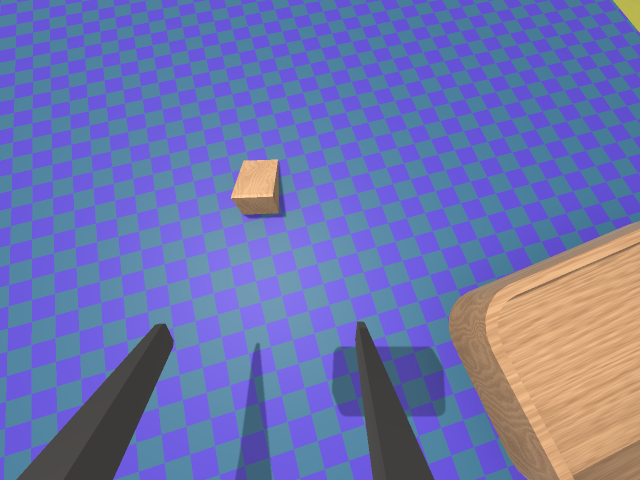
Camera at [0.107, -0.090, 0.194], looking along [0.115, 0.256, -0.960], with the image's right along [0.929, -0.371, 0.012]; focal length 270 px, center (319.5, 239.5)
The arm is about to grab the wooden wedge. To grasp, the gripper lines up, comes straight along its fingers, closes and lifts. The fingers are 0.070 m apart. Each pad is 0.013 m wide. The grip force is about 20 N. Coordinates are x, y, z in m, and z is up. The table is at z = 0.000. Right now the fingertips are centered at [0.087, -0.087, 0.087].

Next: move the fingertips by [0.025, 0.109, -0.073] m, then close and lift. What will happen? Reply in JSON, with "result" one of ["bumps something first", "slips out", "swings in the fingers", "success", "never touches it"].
{"result": "success"}

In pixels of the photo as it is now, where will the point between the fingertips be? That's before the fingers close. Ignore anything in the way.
[267, 171]
